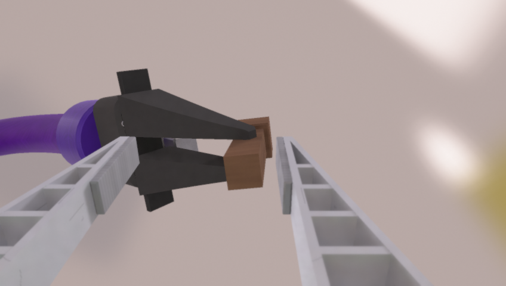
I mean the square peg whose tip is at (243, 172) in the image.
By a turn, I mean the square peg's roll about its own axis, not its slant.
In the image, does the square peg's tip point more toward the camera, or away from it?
Toward
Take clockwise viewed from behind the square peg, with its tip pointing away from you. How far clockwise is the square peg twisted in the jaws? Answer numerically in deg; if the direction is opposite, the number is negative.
-1
